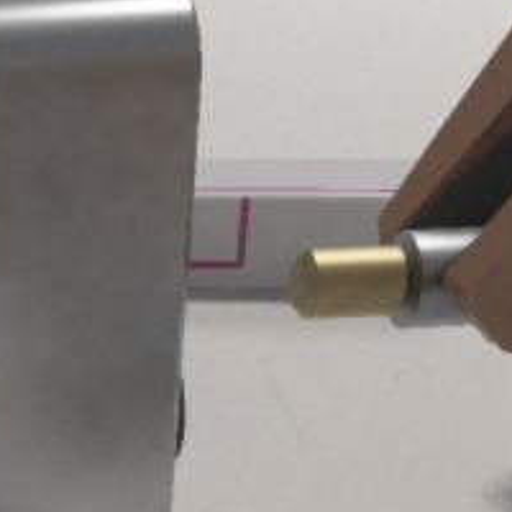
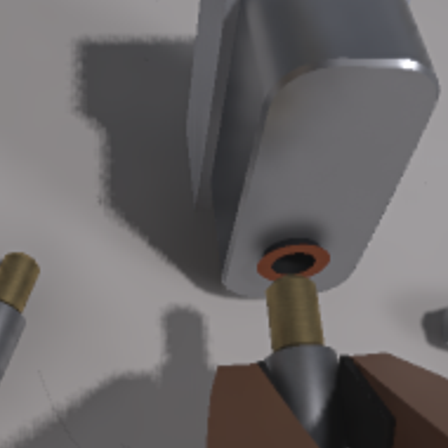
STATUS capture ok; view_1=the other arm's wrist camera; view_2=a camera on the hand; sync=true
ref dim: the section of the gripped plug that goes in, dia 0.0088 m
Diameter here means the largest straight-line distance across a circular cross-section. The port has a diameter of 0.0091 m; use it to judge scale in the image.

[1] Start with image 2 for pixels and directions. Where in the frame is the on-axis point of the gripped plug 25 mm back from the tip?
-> (306, 423)
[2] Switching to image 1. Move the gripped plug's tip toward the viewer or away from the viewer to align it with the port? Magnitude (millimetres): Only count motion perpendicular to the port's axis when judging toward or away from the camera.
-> away, 12.6 mm
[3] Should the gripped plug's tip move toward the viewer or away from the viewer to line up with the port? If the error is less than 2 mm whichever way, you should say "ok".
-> away
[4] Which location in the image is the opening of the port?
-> (169, 406)
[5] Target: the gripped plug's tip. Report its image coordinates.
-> (296, 285)
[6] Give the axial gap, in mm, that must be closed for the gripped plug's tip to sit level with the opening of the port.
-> 13.7 mm
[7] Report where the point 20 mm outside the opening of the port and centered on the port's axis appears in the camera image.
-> (311, 394)
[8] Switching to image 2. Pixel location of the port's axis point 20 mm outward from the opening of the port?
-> (307, 355)
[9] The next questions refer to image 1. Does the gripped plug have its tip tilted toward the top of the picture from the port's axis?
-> yes
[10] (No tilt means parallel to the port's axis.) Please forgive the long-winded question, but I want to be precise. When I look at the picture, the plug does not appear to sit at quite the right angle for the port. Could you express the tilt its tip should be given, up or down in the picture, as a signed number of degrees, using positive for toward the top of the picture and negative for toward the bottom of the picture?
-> -2°
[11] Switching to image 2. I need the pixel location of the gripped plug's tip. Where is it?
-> (289, 282)
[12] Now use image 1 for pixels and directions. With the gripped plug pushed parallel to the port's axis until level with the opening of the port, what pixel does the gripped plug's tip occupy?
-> (191, 293)
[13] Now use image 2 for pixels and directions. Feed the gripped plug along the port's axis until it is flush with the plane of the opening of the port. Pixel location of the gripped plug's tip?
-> (279, 215)
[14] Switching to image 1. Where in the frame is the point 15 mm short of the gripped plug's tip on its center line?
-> (409, 279)
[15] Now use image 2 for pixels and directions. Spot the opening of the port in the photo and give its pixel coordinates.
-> (293, 263)
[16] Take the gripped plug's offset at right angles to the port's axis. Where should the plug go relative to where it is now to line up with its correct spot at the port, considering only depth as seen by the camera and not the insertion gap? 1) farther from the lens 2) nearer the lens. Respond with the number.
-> 1
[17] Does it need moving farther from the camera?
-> Yes.
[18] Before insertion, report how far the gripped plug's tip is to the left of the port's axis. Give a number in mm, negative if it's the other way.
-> 1.2
